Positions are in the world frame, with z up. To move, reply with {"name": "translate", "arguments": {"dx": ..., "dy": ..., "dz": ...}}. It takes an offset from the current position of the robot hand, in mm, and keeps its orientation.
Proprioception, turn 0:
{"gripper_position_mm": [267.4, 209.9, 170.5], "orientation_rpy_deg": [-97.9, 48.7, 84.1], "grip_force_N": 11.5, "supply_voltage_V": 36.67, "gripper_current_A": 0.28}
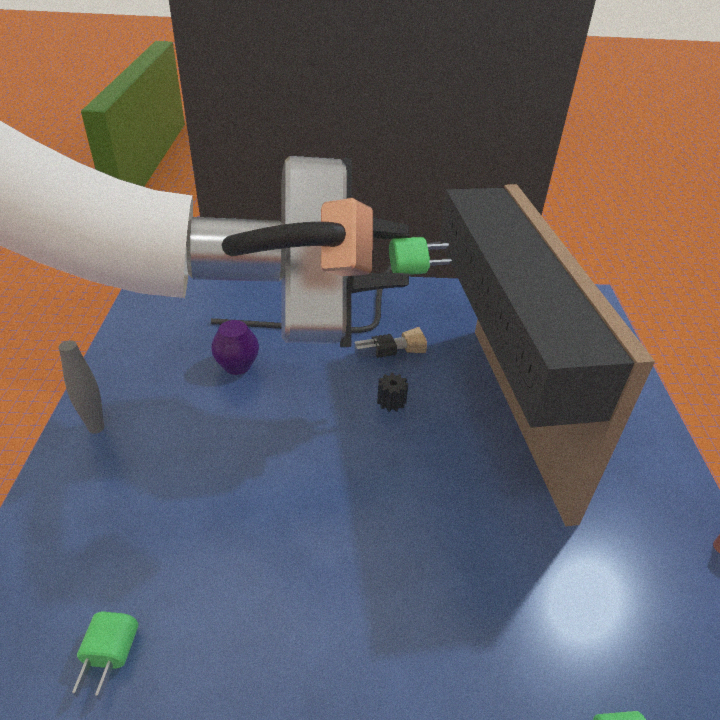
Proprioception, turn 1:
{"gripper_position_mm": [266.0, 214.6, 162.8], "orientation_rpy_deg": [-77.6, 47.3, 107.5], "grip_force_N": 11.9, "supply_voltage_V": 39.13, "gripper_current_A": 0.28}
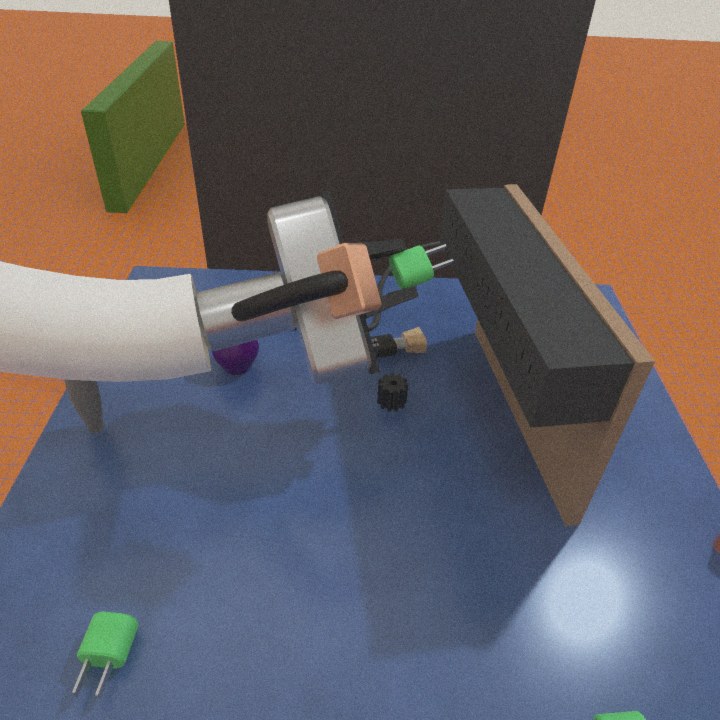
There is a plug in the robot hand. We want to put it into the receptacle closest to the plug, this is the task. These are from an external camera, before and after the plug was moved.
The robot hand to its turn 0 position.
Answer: {"name": "translate", "arguments": {"dx": 1.4, "dy": -4.7, "dz": 7.7}}
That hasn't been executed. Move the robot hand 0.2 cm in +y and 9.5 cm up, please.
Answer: {"name": "translate", "arguments": {"dx": 0.0, "dy": 2.0, "dz": 95.0}}
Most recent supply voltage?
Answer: 39.13 V
